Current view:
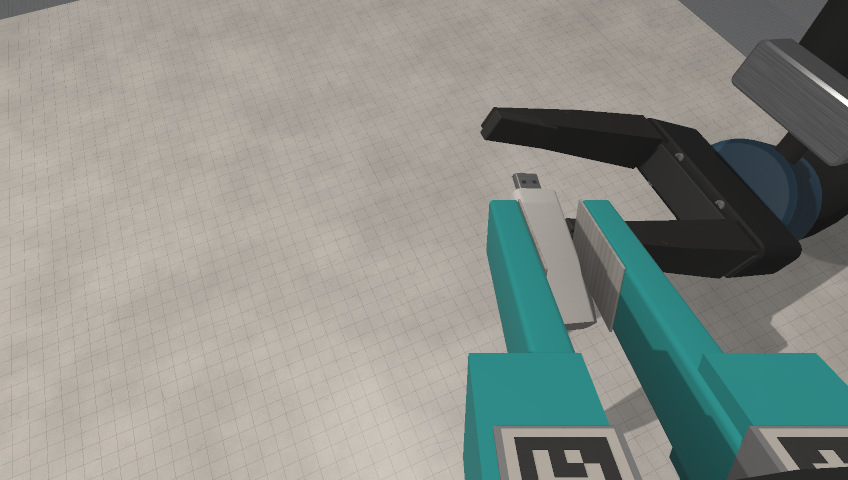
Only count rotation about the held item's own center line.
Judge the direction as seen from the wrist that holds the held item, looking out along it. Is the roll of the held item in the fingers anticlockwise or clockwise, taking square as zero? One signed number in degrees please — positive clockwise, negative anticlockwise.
19
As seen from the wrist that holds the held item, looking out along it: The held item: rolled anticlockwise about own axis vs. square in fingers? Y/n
No
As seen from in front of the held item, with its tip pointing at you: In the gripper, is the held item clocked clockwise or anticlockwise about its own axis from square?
Anticlockwise
